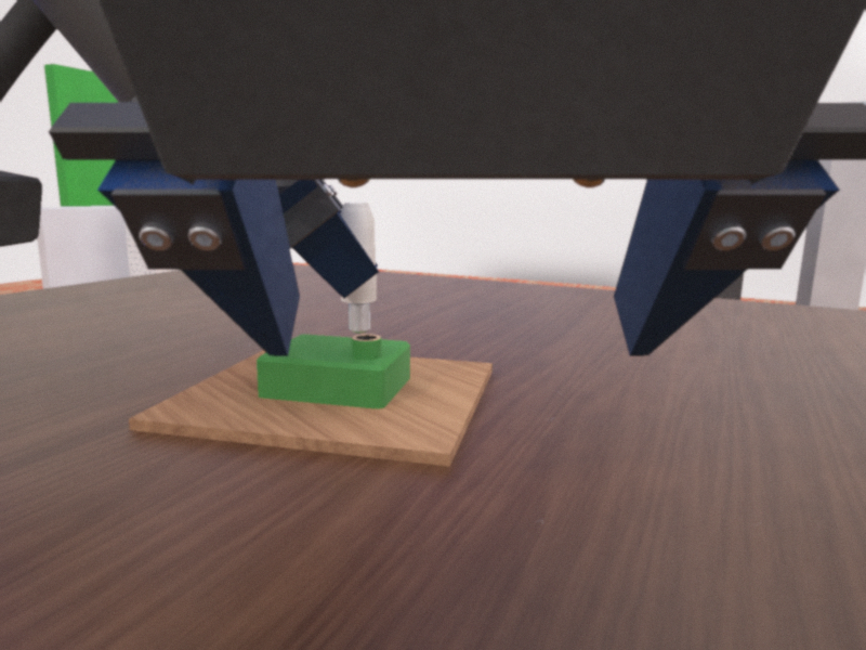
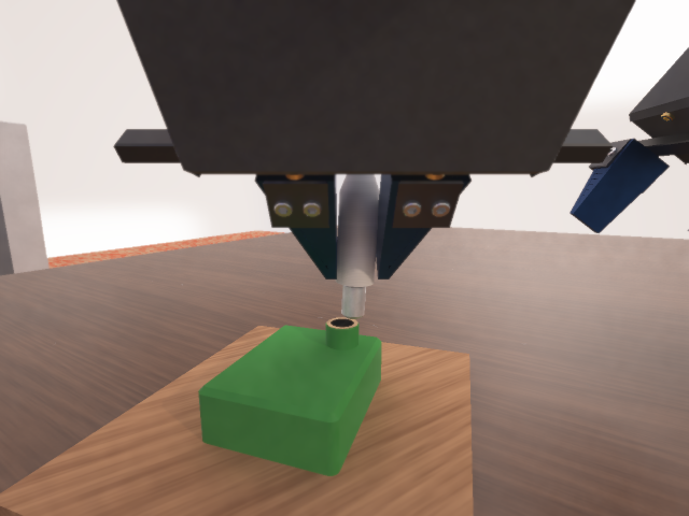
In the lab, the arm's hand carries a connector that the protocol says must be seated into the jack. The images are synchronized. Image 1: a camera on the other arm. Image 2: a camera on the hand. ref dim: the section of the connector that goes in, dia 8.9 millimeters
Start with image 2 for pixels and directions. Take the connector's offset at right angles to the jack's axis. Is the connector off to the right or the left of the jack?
It's off to the right.

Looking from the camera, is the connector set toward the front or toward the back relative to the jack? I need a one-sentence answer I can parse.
It is set toward the front.

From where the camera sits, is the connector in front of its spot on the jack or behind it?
in front

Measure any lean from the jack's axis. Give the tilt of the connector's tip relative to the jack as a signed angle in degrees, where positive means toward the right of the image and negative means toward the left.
-2.7°

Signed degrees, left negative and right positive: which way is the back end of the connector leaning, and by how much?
+2.7°

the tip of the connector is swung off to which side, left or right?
left
